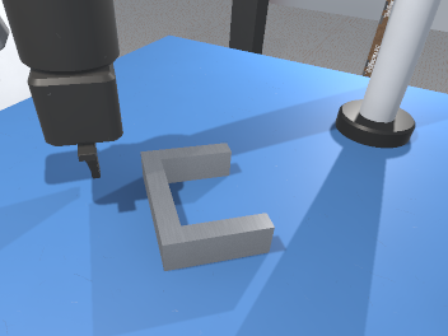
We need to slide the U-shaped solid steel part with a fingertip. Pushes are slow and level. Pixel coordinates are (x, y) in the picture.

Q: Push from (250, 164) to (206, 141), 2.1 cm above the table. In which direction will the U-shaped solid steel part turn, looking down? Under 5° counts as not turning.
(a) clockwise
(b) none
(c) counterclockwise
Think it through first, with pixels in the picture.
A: In the picture, it goes mostly left.
The center of mass is at (186, 200). Projected to the push's height, it's at (186, 193).
The push's line passes above the center of mass.
Pushing left, above the center of mass, turns it counterclockwise.
Answer: c
